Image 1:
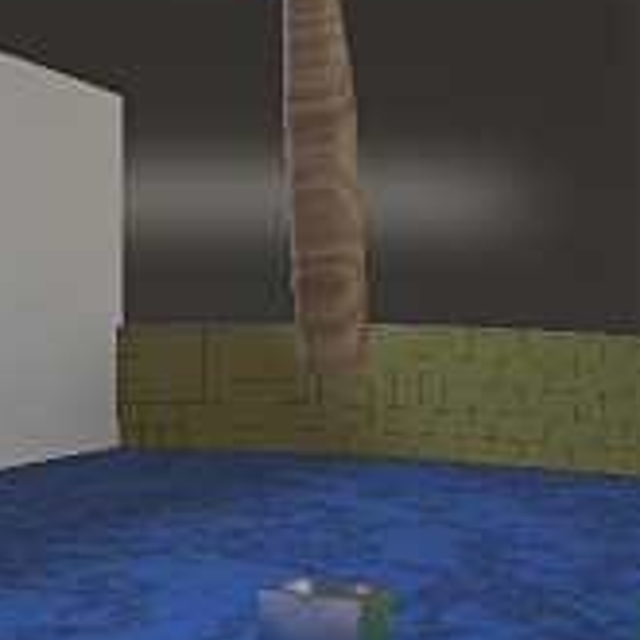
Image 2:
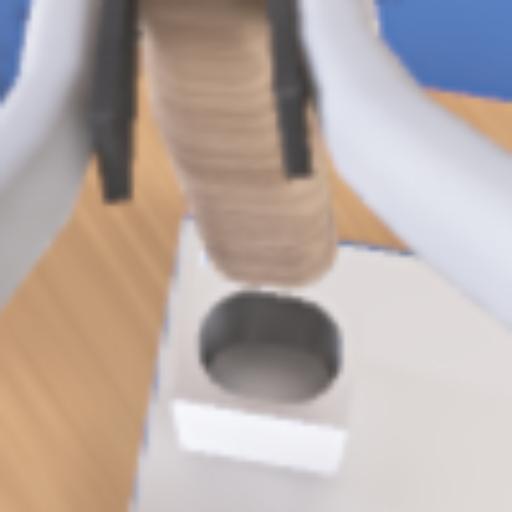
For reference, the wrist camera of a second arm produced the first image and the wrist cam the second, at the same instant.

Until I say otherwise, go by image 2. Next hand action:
Swing the grasped item's rear end 4 deg right and 2 deg down in the image, pivoting on its lower end. Twist it 4 deg clockwise, as seen from its rear end. Move the grasped item 3 mm down in the image. Then slide it straight in.
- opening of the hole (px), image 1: (326, 587)
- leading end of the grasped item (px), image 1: (334, 376)
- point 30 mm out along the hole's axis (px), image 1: (328, 416)
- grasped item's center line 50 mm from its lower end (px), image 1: (318, 99)
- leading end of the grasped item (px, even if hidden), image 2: (273, 251)
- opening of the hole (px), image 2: (270, 347)
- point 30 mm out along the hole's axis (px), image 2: (272, 298)
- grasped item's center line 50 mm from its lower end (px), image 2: (232, 99)
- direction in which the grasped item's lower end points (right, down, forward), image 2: [0.09, 0.31, 0.95]
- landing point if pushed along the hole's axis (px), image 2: (271, 316)
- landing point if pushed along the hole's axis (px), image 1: (331, 583)
